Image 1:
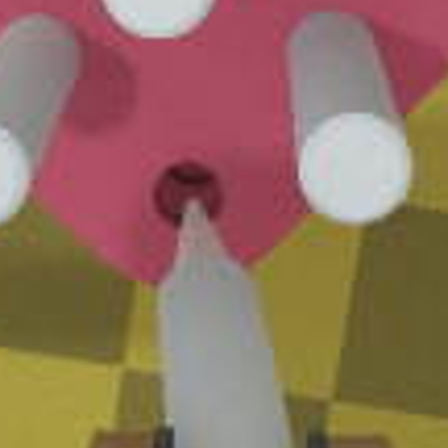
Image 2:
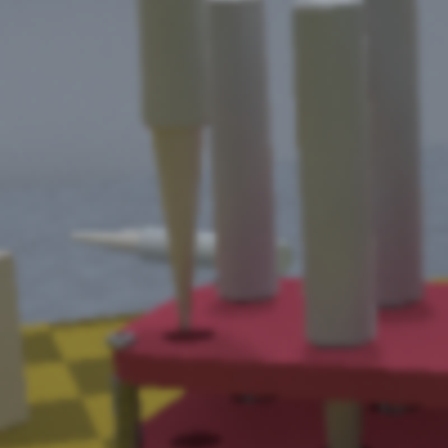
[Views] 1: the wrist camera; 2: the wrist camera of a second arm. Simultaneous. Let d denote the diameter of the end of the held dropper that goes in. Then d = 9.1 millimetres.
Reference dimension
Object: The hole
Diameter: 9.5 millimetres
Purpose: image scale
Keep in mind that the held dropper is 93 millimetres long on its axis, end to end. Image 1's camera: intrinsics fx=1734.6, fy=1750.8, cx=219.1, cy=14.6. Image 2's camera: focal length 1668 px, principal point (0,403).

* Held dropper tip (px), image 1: (193,205)
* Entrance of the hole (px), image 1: (188,195)
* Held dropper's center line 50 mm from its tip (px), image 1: (215,346)
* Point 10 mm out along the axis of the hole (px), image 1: (185,218)
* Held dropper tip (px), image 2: (185,328)
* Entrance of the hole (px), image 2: (189,335)
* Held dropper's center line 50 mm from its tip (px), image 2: (173,42)
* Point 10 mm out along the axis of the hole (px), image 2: (185,280)
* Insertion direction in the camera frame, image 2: [0.10, 0.95, 0.28]
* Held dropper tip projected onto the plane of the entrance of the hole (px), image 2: (185,337)
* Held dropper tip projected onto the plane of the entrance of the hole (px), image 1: (193,201)

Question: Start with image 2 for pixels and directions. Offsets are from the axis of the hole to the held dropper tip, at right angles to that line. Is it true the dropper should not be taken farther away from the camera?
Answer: No

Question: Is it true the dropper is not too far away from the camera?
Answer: Yes

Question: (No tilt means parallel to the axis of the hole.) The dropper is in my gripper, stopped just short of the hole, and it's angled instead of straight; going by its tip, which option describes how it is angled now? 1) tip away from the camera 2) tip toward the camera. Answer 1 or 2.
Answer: 1

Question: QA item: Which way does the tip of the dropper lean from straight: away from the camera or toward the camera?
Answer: The tip leans 4° away from the camera.
